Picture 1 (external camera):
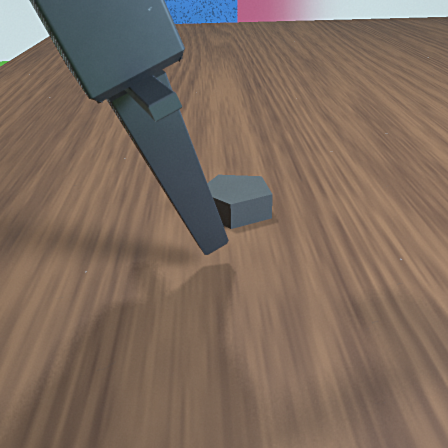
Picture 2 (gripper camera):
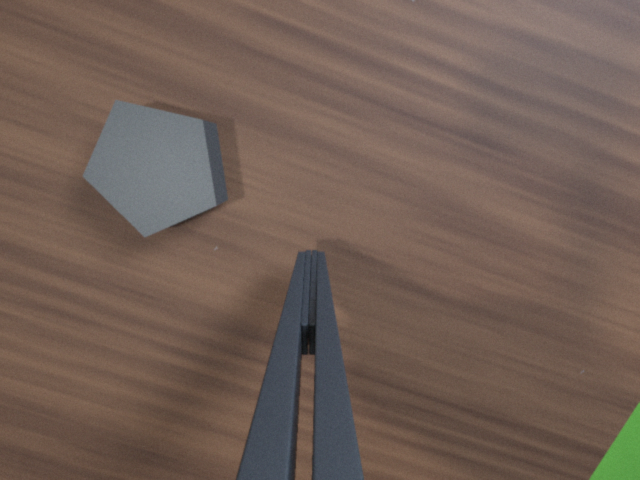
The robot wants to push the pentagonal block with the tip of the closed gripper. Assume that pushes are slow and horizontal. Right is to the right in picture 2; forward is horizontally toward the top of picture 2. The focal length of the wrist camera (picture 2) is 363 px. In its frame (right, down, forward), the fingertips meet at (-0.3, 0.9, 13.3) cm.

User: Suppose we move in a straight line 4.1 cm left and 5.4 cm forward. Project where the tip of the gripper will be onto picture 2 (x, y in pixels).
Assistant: (188, 107)

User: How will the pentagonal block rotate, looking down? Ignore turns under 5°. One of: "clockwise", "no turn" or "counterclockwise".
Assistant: counterclockwise

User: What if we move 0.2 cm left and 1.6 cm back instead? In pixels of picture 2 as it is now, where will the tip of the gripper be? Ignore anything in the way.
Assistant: (307, 305)

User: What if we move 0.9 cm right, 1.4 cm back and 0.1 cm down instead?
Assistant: (335, 299)
